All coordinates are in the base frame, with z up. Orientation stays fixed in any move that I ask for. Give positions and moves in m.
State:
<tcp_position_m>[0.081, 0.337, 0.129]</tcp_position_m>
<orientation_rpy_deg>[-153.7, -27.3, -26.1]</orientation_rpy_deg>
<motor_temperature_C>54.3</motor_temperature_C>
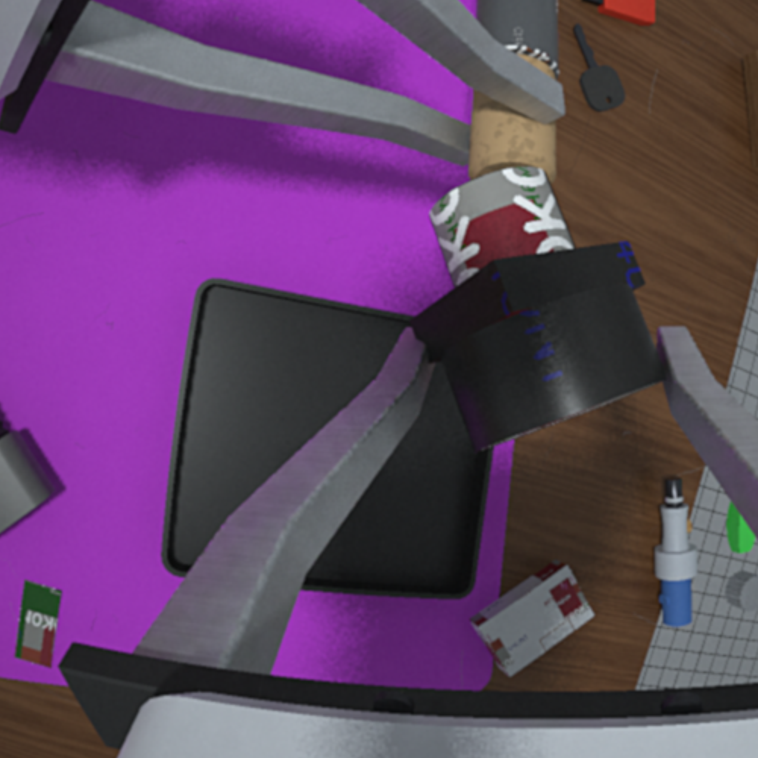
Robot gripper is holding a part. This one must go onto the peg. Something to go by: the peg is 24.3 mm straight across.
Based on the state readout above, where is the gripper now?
[0.081, 0.337, 0.129]

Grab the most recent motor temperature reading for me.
54.3 C

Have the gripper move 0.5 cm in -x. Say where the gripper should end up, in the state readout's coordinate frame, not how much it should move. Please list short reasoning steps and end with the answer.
Now at [0.081, 0.337, 0.129]
Move by [-0.005, 0.000, 0.000]
x: 0.081 - 0.005 = 0.076
y: 0.337 + 0.000 = 0.337
z: 0.129 + 0.000 = 0.129
=> [0.076, 0.337, 0.129]
